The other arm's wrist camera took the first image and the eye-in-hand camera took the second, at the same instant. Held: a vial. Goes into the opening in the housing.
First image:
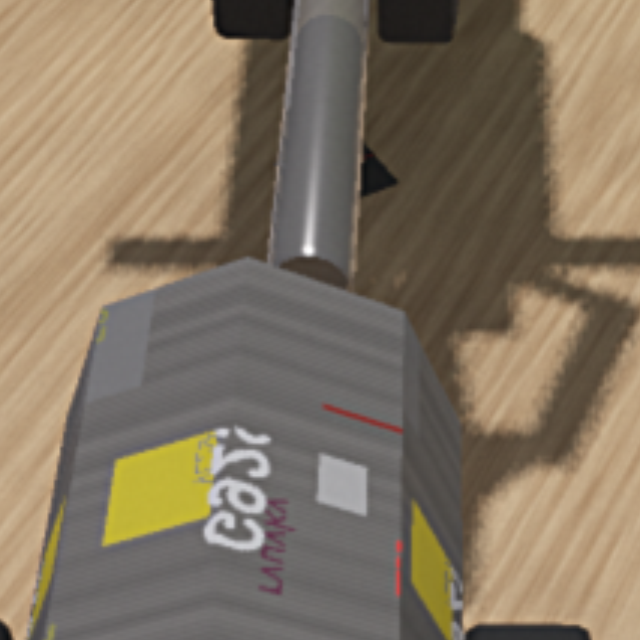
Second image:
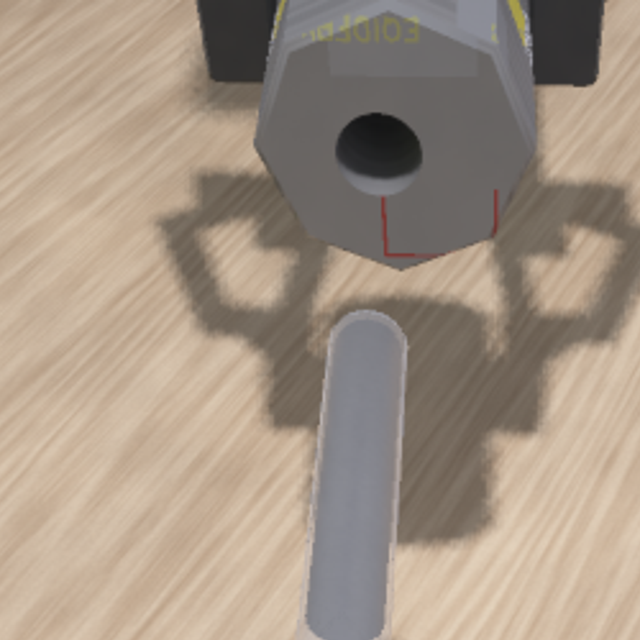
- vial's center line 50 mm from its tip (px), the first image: (331, 13)
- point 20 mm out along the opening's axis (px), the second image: (371, 252)
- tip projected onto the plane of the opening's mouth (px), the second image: (377, 209)
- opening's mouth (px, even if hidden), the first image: (287, 417)
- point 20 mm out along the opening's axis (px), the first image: (297, 270)
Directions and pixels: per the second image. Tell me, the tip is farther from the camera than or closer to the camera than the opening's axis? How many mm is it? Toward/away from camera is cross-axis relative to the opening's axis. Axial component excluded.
farther, 7 mm
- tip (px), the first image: (309, 289)
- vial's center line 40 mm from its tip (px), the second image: (347, 596)
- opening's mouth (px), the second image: (378, 155)
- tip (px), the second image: (368, 340)
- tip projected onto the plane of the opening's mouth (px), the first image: (297, 475)
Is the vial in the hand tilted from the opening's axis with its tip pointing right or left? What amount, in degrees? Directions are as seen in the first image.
left, 0.5°
